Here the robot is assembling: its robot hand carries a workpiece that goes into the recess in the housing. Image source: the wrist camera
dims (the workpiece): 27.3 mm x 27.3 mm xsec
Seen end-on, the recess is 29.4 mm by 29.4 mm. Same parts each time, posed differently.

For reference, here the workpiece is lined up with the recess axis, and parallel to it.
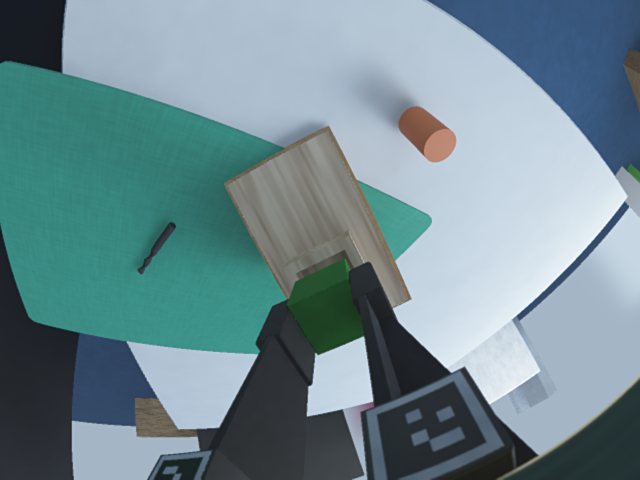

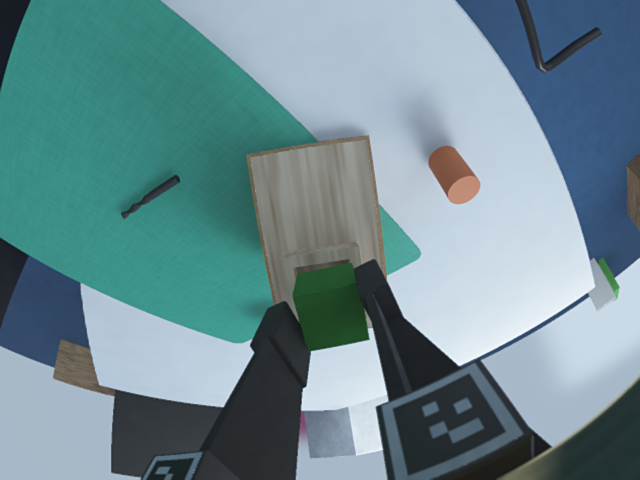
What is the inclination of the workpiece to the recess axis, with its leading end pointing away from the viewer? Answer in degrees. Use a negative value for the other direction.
0
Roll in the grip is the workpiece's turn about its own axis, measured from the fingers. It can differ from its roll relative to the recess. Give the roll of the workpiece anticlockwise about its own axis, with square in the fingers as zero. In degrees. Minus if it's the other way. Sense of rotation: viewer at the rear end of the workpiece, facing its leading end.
-15
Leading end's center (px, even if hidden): [329, 293]
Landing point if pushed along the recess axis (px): [329, 288]
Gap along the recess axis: 7 mm

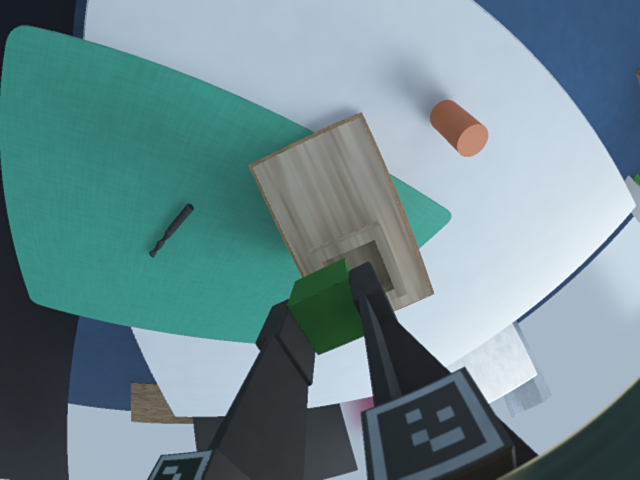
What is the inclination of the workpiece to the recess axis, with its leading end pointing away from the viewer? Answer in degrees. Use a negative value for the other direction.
0
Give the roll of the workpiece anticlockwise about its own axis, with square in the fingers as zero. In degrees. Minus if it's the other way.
0
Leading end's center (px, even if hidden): [331, 292]
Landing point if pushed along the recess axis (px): [332, 286]
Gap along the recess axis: 8 mm

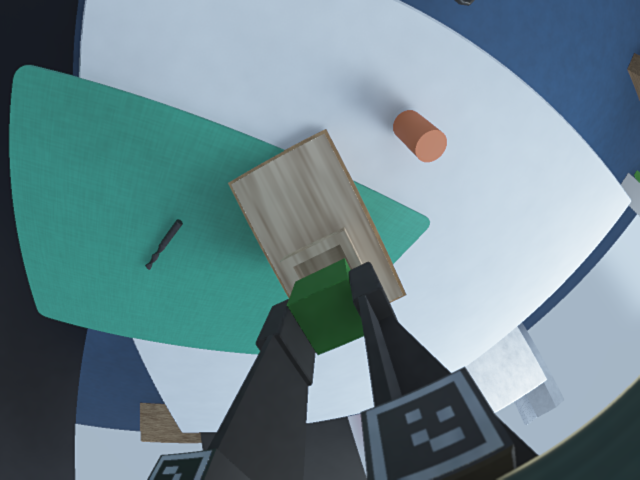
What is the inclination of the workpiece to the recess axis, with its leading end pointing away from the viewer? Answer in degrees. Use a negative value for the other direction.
-2
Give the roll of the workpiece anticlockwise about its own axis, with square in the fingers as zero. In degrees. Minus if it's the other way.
0
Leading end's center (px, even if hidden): [332, 292]
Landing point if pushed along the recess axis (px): [333, 281]
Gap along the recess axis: 19 mm

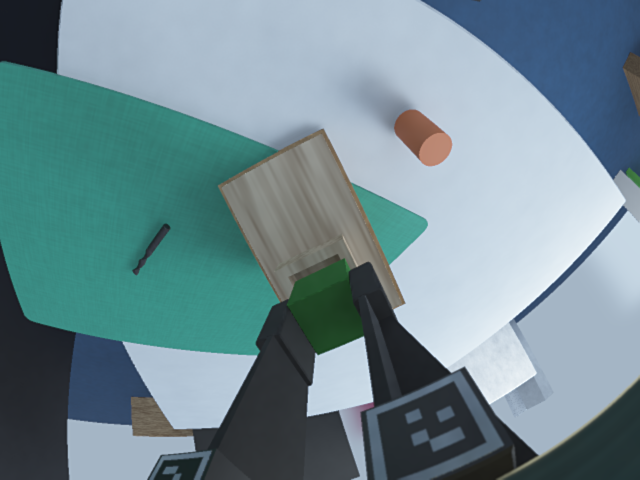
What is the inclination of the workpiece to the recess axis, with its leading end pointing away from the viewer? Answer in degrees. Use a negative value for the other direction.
0
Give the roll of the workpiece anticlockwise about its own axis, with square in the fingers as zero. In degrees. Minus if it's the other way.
0
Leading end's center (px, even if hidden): [332, 292]
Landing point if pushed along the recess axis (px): [332, 286]
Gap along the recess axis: 9 mm

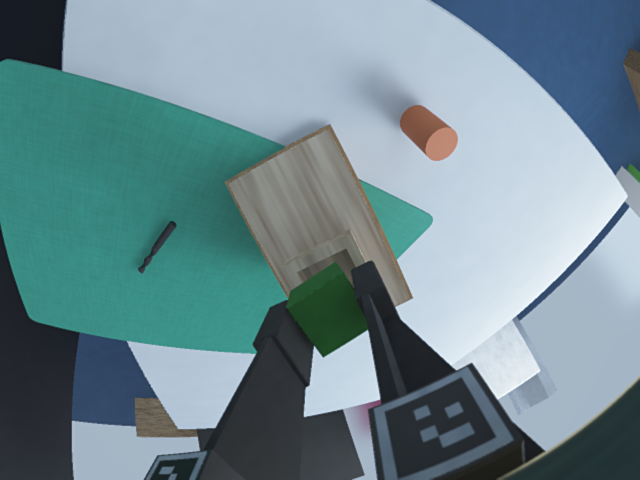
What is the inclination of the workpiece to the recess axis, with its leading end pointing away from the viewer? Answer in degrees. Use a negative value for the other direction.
8
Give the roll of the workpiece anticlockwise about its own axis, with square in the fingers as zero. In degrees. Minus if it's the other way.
6
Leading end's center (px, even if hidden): [327, 298]
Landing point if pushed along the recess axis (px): [328, 290]
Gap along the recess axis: 11 mm

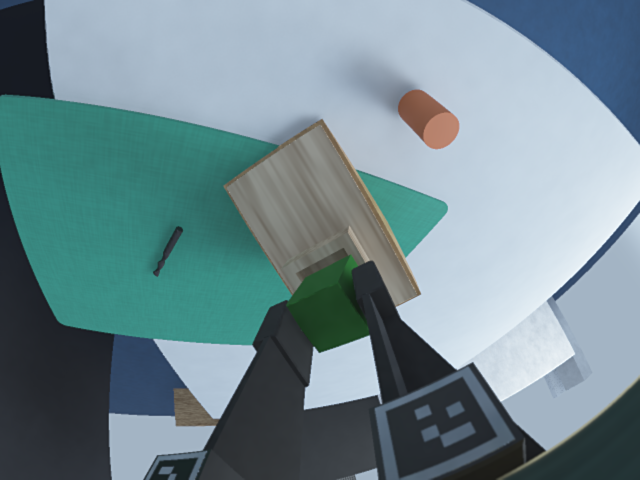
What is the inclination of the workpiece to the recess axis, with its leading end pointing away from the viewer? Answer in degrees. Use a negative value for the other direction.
-5
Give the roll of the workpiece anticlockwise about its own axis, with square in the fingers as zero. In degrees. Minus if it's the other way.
5
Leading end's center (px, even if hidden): [342, 288]
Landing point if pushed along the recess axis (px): [343, 282]
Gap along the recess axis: 8 mm

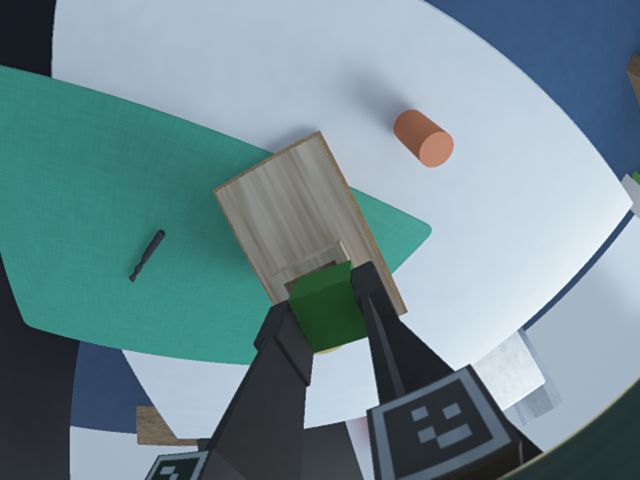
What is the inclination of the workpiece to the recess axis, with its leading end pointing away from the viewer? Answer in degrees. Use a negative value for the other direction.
-2
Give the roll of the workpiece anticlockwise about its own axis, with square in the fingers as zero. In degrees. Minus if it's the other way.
-5
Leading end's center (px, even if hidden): [335, 293]
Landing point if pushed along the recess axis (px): [335, 292]
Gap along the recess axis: 1 mm
